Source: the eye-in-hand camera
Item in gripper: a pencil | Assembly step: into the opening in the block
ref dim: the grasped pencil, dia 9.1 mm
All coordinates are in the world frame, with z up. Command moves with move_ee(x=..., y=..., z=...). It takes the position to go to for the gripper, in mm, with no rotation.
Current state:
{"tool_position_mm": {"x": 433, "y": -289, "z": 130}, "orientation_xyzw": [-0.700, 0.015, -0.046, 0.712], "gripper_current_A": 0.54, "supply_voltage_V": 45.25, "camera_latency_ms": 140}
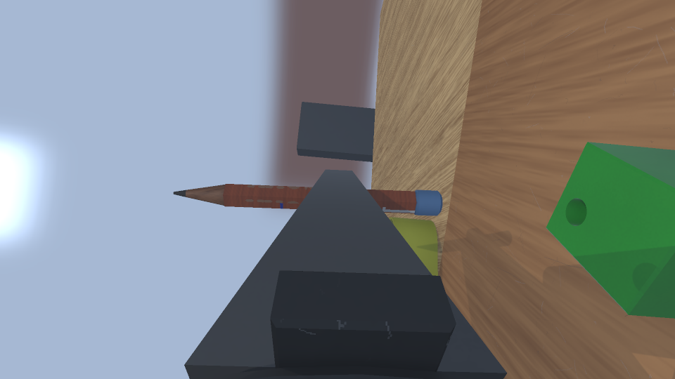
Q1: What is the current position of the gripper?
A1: {"x": 433, "y": -289, "z": 130}
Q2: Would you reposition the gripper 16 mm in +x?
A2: move_ee(x=449, y=-289, z=130)
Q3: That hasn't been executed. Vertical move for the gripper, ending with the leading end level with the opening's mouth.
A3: move_ee(x=433, y=-289, z=78)
